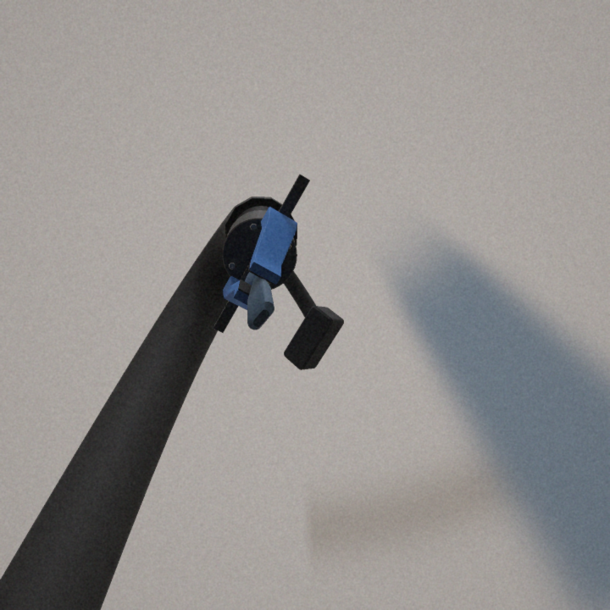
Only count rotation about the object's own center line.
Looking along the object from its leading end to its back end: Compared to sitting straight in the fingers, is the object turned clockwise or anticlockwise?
clockwise
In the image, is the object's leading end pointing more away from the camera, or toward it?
toward
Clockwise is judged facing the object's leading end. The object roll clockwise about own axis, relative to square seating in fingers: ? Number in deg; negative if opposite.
9.9
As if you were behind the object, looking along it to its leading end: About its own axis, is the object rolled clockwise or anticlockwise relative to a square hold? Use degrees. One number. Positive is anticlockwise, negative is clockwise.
9.9
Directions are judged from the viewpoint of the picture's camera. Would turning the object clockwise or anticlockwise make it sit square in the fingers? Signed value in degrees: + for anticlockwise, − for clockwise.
9.9
